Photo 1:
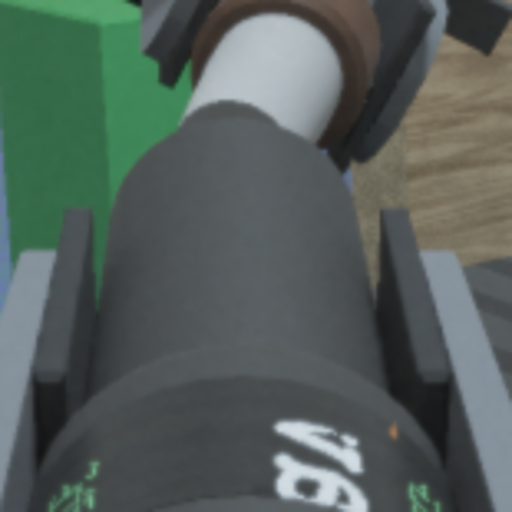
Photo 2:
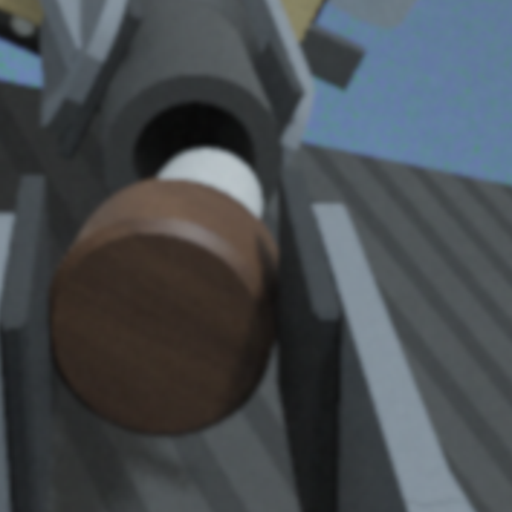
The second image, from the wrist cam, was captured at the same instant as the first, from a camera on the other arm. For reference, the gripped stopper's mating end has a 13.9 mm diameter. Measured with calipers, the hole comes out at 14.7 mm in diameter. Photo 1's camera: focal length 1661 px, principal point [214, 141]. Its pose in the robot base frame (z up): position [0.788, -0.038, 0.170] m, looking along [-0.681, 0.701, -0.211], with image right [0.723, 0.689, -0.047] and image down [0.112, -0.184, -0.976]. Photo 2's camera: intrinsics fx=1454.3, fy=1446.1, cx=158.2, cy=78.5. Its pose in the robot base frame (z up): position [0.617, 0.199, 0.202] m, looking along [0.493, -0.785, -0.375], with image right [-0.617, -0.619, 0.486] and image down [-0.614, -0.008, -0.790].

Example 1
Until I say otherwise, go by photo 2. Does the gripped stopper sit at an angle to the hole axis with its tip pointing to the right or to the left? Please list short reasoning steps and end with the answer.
Tip at [207, 201]
30 mm back along its center line: [169, 298]
If it were straight, that would be at [236, 323]
The difference has a component of 59.4 px to the left
At about 11.39 px/mm, that's 59.4 / 11.39 = 5.2 mm
Its rear end leans asin(5.2 / 30) = 10° that way, so its tip points to the right
Final answer: right
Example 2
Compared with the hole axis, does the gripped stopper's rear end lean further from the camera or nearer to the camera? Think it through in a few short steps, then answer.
Tip at [207, 201]
30 mm back along its center line: [169, 298]
If it were straight, that would be at [236, 323]
The difference has a component of 35.5 px nearer to the camera
At about 10.36 px/mm, that's 35.5 / 10.36 = 3.4 mm
Its rear end leans asin(3.4 / 30) = 7° that way, so its tip points further from the camera
Final answer: nearer
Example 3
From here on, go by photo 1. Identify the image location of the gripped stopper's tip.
[231, 158]
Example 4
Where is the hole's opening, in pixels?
[233, 235]
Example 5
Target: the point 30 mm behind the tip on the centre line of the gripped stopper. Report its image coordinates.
[285, 61]
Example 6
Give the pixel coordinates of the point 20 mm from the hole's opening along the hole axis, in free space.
[231, 146]
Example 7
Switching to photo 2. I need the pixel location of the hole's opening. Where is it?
[193, 160]
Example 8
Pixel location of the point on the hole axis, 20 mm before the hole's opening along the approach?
[208, 223]
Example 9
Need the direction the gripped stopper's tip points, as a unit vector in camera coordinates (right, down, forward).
[0.14, -0.20, 0.97]
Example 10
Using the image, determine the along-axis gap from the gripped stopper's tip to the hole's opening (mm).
15.4 mm
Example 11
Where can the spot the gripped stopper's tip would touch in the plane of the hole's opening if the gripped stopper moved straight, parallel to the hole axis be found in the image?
[196, 155]
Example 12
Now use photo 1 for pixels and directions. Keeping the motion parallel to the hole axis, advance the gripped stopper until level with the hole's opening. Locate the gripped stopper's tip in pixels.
[233, 228]
